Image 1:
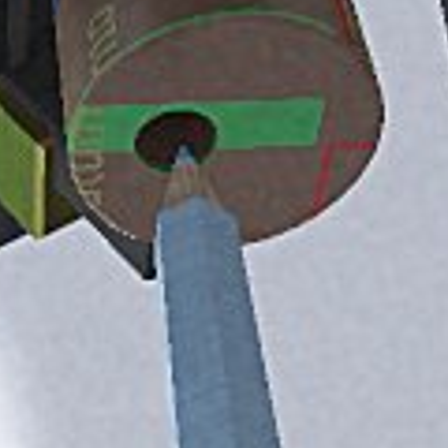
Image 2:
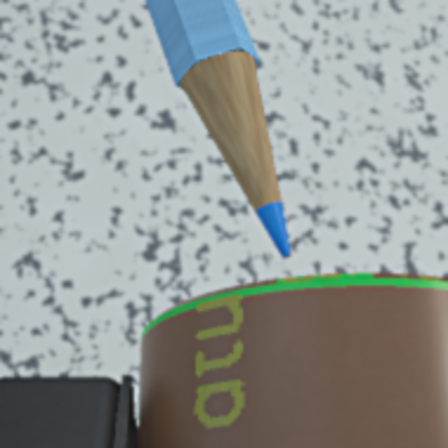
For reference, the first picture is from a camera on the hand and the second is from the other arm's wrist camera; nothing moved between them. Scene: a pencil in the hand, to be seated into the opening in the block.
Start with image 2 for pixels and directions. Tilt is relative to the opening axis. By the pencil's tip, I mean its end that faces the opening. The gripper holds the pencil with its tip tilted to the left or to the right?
The tip is tilted to the right.

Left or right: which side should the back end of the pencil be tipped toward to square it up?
Right

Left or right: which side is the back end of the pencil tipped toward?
Left

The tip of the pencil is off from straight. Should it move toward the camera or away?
toward

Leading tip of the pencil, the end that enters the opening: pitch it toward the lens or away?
Toward the lens

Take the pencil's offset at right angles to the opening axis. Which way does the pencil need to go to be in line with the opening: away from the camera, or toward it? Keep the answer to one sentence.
It needs to go away from the camera.

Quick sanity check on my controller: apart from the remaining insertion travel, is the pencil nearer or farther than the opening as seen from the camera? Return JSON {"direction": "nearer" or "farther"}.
{"direction": "nearer"}

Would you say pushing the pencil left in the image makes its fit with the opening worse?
Yes

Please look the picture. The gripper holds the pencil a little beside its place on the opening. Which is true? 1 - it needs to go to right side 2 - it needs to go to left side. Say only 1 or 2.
1
